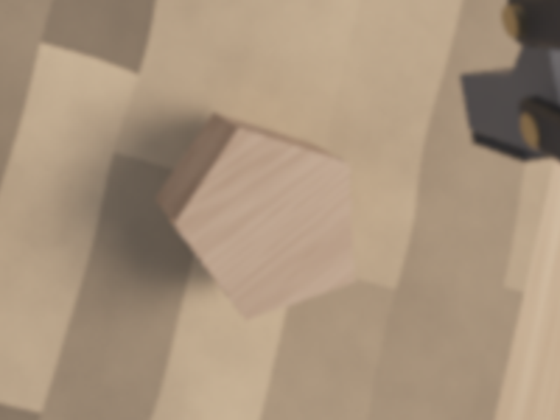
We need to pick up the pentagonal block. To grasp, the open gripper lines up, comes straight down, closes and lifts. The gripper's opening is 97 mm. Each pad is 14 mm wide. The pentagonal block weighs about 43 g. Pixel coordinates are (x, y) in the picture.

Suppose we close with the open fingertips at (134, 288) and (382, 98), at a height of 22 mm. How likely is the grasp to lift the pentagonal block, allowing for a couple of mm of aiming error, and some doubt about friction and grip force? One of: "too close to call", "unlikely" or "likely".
likely
